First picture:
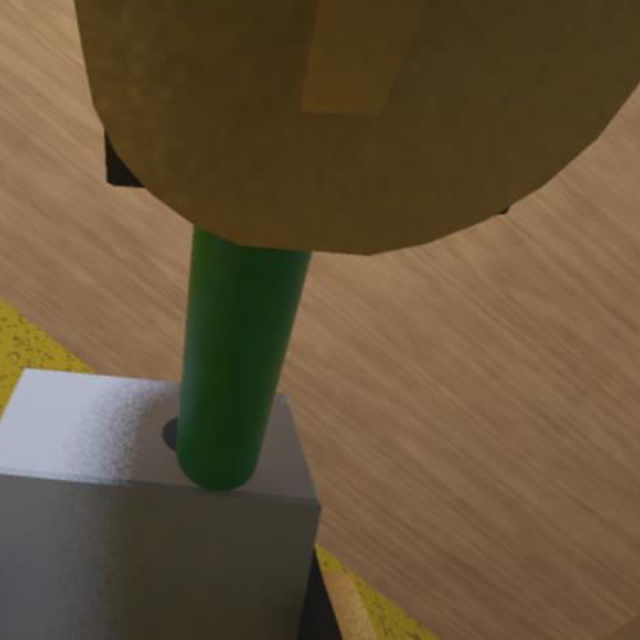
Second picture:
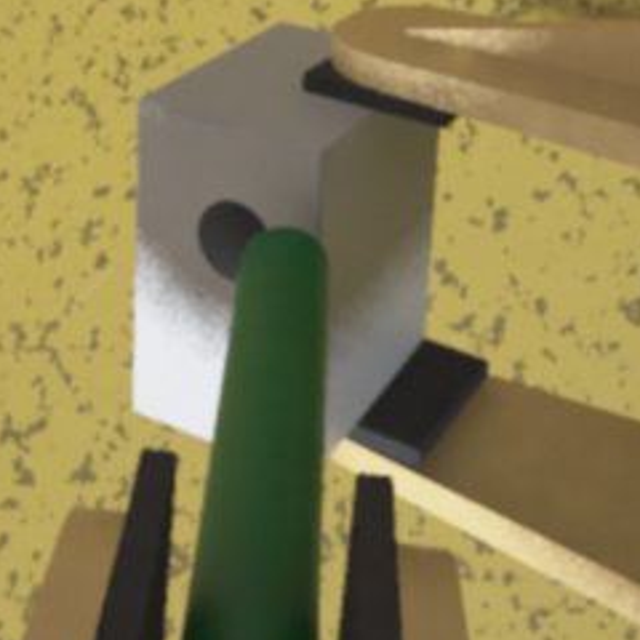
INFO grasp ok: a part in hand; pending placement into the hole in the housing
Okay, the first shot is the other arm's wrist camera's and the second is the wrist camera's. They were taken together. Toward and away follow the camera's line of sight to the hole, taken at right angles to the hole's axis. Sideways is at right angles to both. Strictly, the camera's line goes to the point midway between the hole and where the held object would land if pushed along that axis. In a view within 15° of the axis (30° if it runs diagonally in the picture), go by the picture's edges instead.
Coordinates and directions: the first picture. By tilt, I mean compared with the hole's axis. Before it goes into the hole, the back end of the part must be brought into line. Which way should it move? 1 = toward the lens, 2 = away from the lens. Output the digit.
2

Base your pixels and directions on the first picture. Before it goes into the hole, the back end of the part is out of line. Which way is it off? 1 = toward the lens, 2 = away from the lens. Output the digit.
1

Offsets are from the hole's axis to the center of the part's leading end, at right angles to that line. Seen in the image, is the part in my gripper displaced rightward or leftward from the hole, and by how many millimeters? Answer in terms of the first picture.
Rightward, 2.2 mm

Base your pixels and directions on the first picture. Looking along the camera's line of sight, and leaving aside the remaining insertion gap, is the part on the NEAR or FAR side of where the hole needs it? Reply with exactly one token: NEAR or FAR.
NEAR

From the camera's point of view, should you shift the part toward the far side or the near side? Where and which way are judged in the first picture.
The far side

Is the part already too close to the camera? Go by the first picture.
Yes
